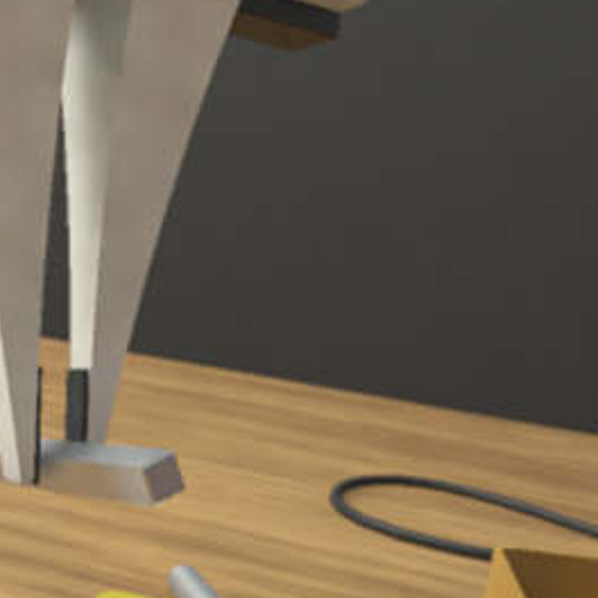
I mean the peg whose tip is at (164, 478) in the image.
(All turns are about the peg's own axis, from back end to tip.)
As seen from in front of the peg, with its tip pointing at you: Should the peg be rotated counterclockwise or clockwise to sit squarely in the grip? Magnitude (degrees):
25° clockwise
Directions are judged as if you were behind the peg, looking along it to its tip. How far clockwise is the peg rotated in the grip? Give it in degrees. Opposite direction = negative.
25
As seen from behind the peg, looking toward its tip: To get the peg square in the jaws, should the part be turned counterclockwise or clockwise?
Counterclockwise
